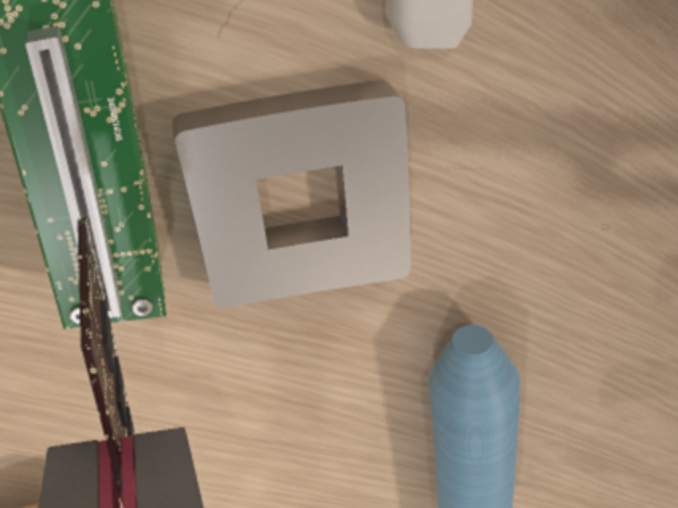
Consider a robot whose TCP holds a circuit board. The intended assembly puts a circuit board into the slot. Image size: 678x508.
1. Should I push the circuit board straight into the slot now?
Not yet. Shift the circuit board 7 mm to the left and 25 mm toward the viewer. Then slide it straight in.
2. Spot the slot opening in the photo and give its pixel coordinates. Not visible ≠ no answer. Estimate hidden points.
(79, 193)
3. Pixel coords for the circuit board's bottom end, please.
(112, 348)
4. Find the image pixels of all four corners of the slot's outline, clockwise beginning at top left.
(39, 54), (50, 52), (110, 308), (101, 309)
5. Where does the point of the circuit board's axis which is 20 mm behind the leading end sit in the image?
(117, 418)
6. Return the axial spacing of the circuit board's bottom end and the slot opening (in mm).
21
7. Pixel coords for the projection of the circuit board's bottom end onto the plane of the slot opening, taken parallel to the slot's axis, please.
(111, 285)
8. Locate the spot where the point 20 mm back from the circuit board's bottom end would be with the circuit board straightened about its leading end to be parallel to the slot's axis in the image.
(113, 420)
